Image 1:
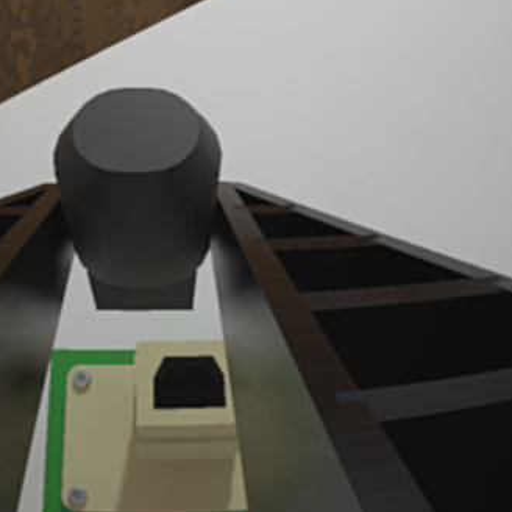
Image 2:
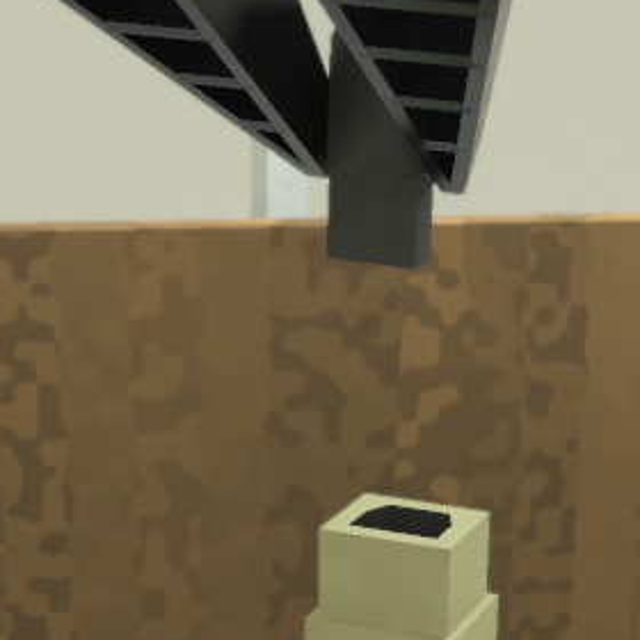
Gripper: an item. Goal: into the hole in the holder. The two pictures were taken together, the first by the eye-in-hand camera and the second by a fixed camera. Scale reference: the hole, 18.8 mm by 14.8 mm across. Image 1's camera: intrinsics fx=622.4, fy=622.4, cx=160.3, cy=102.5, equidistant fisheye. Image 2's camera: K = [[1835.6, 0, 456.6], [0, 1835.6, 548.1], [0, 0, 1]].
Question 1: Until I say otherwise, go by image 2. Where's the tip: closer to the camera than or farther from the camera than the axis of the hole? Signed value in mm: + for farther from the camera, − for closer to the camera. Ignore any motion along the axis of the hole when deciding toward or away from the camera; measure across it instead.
10.7
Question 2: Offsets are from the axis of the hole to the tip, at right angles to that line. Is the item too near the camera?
No
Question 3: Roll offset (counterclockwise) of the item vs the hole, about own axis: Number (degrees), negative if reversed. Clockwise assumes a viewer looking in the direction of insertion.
0
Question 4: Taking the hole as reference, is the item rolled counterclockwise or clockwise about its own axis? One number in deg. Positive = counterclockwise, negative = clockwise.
0
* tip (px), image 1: (144, 277)
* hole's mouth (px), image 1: (189, 382)
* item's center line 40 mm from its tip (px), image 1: (137, 159)
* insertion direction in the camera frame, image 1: [0.03, 0.65, 0.76]
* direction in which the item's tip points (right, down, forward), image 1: [0.00, 0.65, 0.76]
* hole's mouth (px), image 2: (406, 520)
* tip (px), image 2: (383, 256)
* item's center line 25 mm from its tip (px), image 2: (389, 127)
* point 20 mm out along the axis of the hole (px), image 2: (408, 424)
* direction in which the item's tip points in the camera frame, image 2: [-0.05, 0.93, 0.36]
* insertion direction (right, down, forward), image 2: [-0.03, 0.93, 0.35]
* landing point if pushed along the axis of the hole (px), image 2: (378, 501)
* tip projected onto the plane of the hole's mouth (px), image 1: (154, 354)
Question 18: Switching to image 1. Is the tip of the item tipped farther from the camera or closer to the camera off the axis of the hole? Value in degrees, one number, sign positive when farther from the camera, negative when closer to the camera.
0
